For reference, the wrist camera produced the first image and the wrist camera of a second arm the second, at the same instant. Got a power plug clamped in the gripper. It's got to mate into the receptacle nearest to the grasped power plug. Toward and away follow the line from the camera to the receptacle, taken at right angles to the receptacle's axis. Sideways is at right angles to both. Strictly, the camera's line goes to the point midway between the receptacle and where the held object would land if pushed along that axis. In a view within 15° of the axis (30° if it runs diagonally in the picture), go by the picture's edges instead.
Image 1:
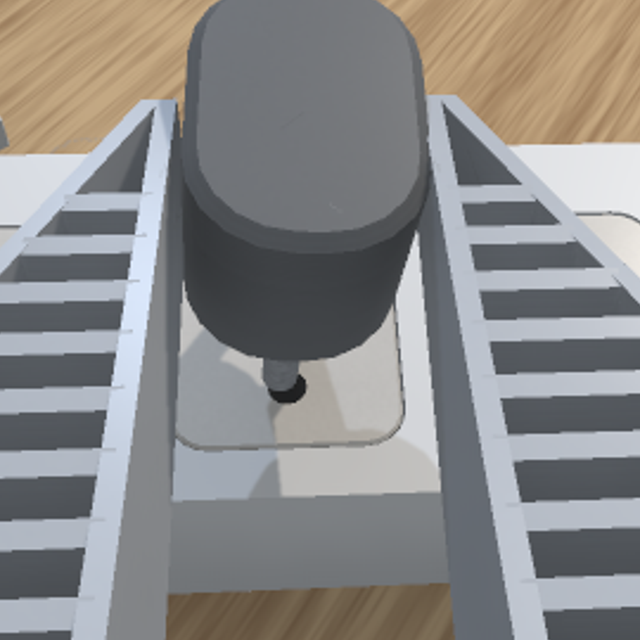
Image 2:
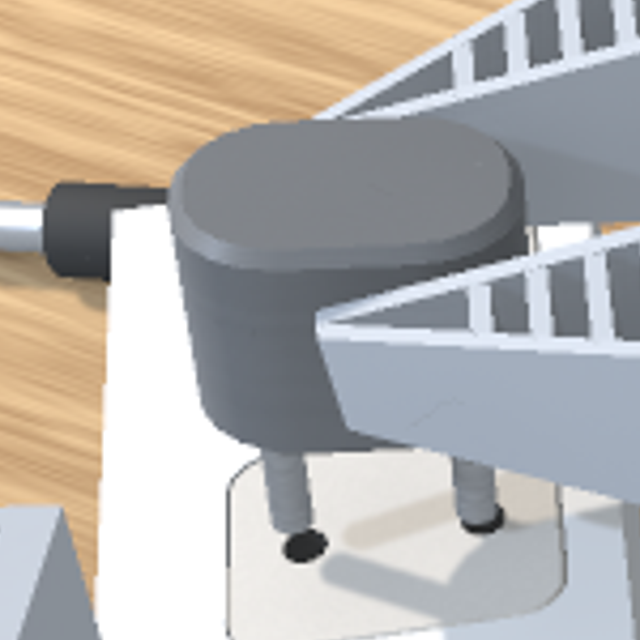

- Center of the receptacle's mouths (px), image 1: (286, 323)
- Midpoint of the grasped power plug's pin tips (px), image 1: (279, 307)
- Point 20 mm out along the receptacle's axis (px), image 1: (282, 224)
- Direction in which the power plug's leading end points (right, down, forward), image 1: [-0.12, 0.56, 0.82]
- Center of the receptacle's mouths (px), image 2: (394, 532)
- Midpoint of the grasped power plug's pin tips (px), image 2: (385, 519)
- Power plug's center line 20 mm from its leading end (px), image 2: (368, 369)
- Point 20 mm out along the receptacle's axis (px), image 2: (351, 400)
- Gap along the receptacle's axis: 3.2 mm
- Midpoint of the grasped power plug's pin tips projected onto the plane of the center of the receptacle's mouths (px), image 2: (392, 539)
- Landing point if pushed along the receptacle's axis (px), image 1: (280, 322)

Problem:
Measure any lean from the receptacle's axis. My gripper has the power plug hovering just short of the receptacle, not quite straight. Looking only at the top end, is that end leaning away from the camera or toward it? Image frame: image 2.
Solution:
Away from the camera.

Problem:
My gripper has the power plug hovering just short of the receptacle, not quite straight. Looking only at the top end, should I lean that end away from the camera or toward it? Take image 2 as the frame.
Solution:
Toward the camera.

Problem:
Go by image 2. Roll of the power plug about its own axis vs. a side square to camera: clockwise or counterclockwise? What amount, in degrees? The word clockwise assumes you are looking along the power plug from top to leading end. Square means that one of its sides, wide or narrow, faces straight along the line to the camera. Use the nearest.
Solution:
3.5° clockwise

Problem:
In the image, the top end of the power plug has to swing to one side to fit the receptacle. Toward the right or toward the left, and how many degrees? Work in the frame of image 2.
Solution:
Toward the left, 8.7°

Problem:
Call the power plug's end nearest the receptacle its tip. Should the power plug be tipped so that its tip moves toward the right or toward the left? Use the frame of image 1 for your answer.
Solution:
Its tip should move toward the right.

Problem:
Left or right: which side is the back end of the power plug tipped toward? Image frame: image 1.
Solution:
Right
